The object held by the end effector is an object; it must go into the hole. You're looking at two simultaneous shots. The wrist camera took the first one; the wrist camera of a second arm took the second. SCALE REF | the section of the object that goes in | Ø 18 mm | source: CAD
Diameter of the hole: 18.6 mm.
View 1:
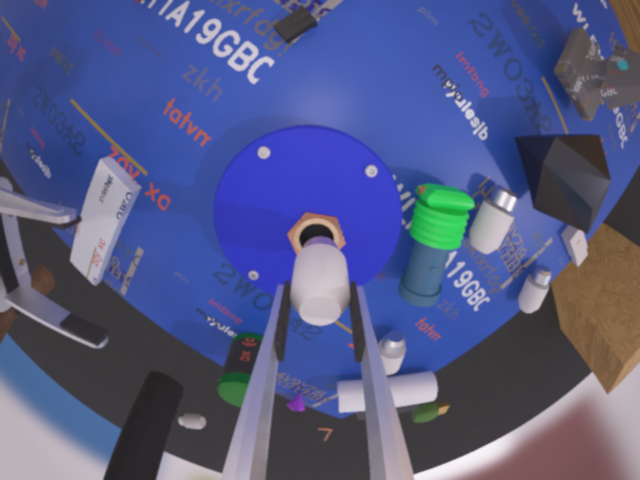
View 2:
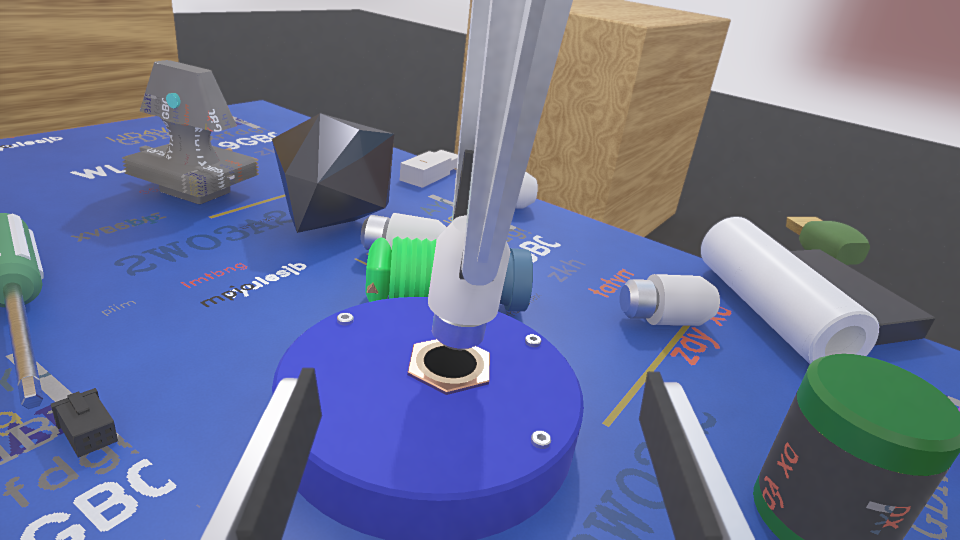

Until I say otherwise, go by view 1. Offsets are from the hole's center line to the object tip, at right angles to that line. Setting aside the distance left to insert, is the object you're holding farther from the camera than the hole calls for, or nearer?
Farther
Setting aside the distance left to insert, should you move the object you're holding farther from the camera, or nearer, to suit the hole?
Nearer
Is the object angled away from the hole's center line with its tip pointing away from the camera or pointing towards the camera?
Towards
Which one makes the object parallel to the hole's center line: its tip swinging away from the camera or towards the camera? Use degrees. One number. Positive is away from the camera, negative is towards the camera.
3
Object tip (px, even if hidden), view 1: (320, 249)
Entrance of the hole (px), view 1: (316, 239)
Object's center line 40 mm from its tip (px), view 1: (320, 305)
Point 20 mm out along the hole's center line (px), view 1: (316, 259)
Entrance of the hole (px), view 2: (450, 361)
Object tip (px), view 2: (456, 339)
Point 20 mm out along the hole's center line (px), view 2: (456, 312)
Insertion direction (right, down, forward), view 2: [-0.12, 0.87, 0.47]
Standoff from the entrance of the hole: 8.0 mm
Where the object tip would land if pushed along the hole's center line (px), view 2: (454, 357)
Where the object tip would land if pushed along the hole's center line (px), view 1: (320, 242)
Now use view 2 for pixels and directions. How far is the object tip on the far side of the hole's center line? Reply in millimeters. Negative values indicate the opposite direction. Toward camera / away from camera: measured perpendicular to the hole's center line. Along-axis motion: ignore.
2.3
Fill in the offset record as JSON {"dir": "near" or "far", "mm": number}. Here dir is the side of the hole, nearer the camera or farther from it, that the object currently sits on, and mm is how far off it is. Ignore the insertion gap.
{"dir": "far", "mm": 2.3}
